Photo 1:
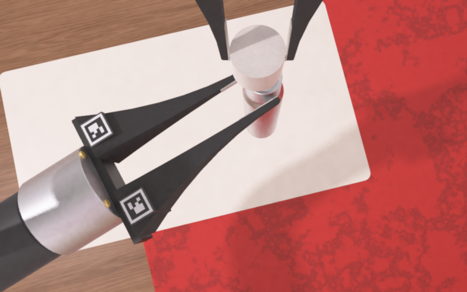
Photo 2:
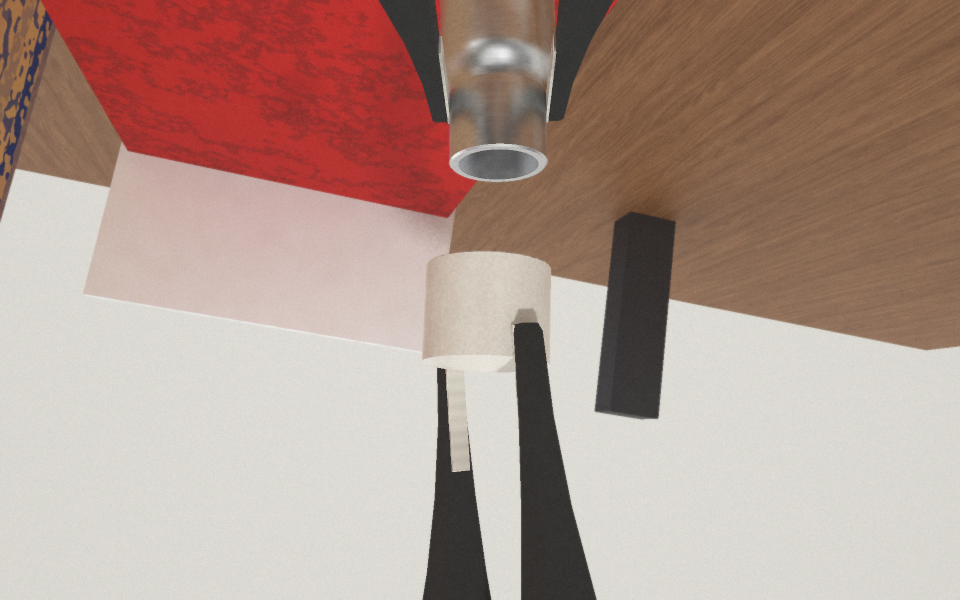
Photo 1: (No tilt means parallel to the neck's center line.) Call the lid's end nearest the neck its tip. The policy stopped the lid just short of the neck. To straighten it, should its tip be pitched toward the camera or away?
Its tip should be pitched toward the camera.
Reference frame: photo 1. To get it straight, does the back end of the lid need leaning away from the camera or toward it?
Away from the camera
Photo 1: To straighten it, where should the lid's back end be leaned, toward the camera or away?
It should be leaned away from the camera.
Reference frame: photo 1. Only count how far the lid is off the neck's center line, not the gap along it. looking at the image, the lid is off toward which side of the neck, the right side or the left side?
the left side
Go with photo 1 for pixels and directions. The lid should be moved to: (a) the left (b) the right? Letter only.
b
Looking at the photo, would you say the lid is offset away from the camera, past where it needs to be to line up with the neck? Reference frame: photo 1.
No
